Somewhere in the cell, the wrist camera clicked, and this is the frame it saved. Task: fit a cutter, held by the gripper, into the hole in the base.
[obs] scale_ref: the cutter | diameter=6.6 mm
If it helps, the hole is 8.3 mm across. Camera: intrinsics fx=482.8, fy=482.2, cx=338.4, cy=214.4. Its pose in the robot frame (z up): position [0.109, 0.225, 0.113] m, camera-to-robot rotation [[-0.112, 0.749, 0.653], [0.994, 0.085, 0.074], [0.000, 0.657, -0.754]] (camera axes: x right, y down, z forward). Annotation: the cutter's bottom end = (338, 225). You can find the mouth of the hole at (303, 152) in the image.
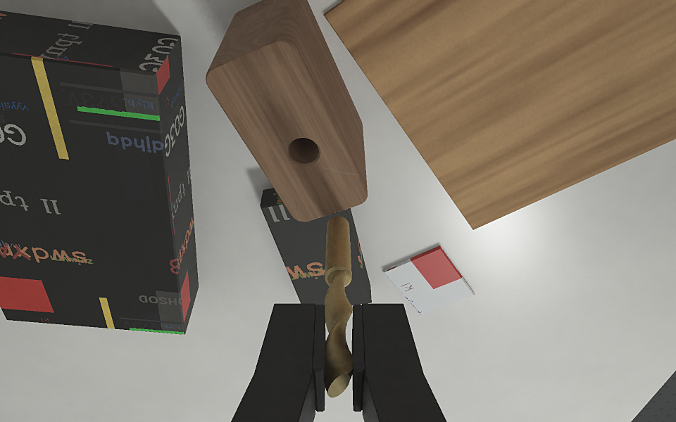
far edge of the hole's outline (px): (303, 164)
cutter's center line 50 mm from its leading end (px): (338, 341)
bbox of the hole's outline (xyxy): [288, 138, 318, 164]
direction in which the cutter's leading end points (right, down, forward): [0.00, -0.46, 0.89]
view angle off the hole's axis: 33.9°
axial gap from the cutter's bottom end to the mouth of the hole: 2.5 mm
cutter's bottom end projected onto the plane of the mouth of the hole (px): (338, 219)
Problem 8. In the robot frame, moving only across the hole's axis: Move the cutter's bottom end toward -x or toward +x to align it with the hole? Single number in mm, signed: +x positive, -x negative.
-23.0
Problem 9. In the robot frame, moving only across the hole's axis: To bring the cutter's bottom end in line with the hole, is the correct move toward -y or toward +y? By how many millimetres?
-y, 11.9 mm
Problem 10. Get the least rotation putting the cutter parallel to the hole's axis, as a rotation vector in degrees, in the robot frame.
[-1, 14, 0]
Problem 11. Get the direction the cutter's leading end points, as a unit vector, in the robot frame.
[0.24, 0.02, -0.97]
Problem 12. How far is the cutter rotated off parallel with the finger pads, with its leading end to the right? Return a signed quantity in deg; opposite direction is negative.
-0.2
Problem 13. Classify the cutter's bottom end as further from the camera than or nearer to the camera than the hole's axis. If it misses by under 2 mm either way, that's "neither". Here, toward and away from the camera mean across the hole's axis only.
further
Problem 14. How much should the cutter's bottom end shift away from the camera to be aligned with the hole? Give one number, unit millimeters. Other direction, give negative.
-23.6
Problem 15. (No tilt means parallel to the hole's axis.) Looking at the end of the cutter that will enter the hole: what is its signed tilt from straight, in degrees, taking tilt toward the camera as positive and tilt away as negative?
-13.8°
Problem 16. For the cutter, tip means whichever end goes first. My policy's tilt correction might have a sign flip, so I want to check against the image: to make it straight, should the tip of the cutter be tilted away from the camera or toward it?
The tip should be tilted toward the camera.
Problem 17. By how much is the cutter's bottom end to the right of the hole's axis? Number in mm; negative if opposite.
10.6
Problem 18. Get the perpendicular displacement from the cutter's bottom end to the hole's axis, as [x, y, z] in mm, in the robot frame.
[-23.0, -11.9, 0.0]
